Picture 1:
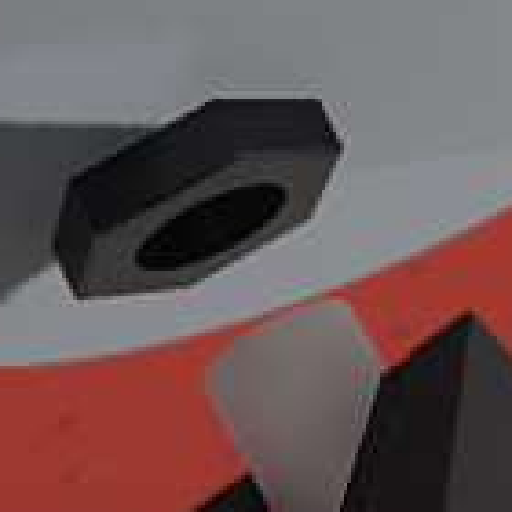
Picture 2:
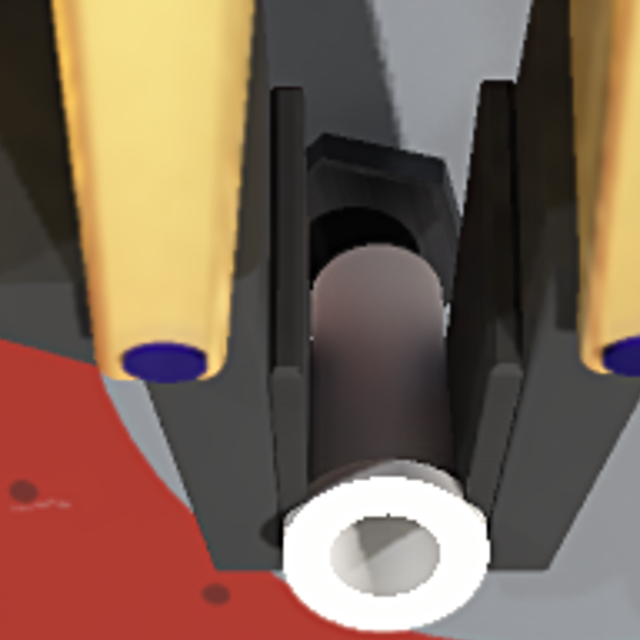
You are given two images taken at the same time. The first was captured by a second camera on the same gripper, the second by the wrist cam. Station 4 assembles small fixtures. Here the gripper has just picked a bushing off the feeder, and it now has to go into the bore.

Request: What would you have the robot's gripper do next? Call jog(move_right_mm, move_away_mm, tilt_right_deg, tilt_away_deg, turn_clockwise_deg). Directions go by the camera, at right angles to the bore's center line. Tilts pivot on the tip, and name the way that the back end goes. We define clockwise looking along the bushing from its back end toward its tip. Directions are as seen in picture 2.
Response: jog(-1.9, 3.6, -3, 0, 0)
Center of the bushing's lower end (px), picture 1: (276, 344)
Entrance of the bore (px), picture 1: (212, 227)
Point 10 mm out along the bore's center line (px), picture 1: (275, 356)
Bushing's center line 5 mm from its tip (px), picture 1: (313, 410)
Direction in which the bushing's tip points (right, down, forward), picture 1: [-0.52, -0.79, 0.31]
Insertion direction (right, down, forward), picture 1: [-0.49, -0.82, 0.31]
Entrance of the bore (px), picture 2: (355, 261)
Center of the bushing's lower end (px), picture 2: (376, 299)
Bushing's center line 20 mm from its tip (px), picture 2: (381, 457)
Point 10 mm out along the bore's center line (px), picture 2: (350, 331)
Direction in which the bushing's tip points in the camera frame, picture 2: [0.09, -0.66, 0.75]
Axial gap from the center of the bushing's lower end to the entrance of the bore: 1.1 cm
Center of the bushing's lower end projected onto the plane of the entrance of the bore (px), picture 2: (379, 226)
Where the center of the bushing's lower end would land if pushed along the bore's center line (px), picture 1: (208, 206)
